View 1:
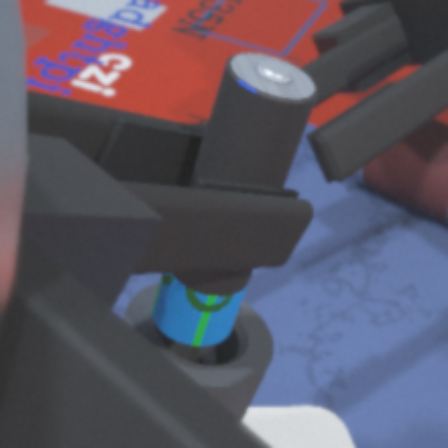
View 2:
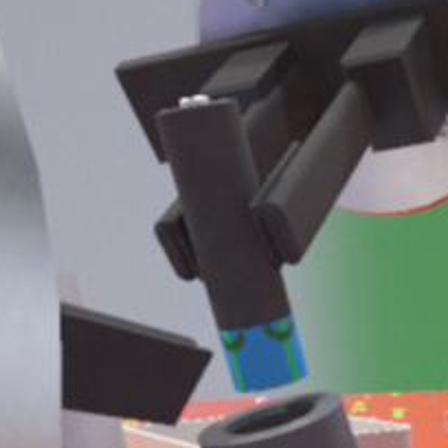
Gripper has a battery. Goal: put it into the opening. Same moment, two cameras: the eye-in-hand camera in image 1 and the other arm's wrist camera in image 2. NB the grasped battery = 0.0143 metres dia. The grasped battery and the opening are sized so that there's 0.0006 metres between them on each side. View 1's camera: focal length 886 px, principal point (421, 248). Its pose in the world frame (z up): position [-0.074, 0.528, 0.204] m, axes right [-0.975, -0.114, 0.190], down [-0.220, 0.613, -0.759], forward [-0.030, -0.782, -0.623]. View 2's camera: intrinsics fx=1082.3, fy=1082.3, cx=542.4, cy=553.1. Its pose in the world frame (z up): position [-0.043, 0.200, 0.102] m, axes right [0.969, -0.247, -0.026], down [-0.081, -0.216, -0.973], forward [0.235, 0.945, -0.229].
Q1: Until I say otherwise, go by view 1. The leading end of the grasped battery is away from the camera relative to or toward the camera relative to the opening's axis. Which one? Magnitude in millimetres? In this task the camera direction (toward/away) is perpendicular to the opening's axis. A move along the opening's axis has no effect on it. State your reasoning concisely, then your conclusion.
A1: View 1: tip at (192, 319), opening at (202, 330)
View 2: tip at (272, 382), opening at (270, 417)
Let g be the gap along the axis, d the offset away from view 1's camera, and s the offset to the right in view 1
s ≈ -2.4 mm
In view 1 it looks 1.2 mm out along the axis: 0.77 g + 0.64 d + 0.01 s = 1.2
In view 2 it looks 6.2 mm out along the axis: 0.97 g - 0.23 d = 6.2
Solving: g = 5.3 mm, d = -4.5 mm
So: Toward, 4.5 mm

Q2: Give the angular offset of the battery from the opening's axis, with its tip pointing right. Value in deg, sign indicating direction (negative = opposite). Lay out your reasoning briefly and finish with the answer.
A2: Tip at (192, 319)
50 mm back along its center line: (273, 75)
If it were straight, that would be at (290, 79)
The difference has a component of 16.8 px left
At about 6.8 px/mm, that's 16.8 / 6.8 = 2.5 mm
Its rear end leans asin(2.5 / 50) = 3° that way, so its tip points right
So: +3

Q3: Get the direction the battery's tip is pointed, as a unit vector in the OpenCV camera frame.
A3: [-0.38, 0.77, 0.51]

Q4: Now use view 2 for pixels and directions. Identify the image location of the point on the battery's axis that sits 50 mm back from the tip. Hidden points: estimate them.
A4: (195, 106)

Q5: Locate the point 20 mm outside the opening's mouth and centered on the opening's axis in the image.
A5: (235, 314)

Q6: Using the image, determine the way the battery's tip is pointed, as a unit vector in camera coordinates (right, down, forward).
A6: [0.17, 0.91, 0.38]

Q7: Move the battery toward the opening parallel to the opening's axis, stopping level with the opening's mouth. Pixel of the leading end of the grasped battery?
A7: (280, 409)

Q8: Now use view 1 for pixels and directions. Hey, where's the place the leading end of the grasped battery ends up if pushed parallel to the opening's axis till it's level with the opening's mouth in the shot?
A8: (183, 340)

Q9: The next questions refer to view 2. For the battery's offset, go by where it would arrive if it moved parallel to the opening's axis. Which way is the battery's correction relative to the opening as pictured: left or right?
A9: Left

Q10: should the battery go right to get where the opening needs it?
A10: no

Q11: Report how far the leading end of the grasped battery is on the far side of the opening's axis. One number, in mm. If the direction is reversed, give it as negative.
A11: +4.4

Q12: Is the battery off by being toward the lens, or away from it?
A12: Away from the lens, 4.4 mm.
